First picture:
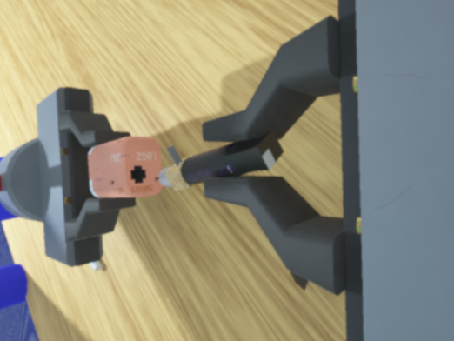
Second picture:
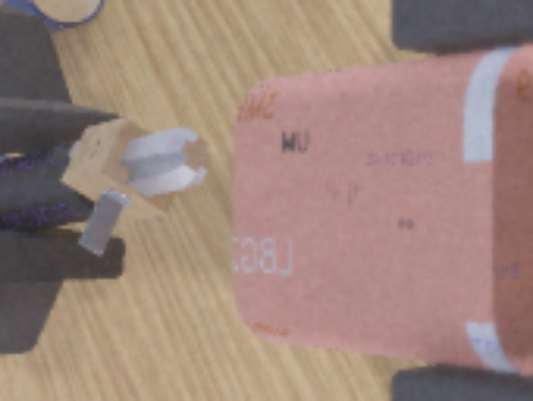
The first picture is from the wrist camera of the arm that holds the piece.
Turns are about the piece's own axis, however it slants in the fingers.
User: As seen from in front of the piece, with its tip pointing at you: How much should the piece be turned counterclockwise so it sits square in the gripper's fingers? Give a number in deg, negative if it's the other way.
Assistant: 30

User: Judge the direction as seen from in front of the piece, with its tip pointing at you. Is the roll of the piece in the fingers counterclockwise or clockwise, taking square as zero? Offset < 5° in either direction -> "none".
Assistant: clockwise

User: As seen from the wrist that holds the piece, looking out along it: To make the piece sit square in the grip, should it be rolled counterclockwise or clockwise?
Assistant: clockwise
